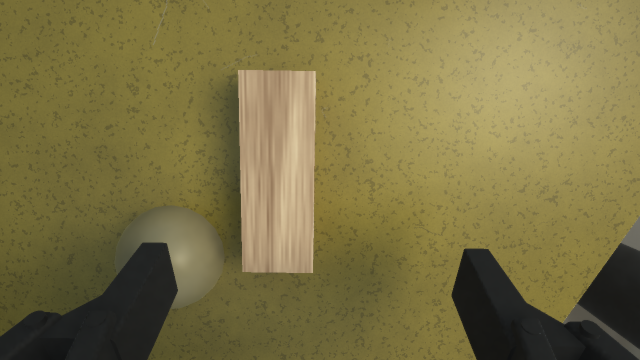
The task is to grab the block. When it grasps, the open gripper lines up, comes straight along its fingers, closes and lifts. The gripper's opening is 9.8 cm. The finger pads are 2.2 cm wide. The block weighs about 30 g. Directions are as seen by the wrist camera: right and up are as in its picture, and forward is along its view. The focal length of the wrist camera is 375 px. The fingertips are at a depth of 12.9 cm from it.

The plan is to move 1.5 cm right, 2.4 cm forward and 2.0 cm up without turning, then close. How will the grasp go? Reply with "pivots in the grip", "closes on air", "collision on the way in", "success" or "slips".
success

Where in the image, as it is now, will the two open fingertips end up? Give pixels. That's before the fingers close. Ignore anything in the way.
[233, 204] and [472, 208]

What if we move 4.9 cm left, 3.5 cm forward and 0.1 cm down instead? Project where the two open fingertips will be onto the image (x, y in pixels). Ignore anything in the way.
[91, 250] and [315, 254]
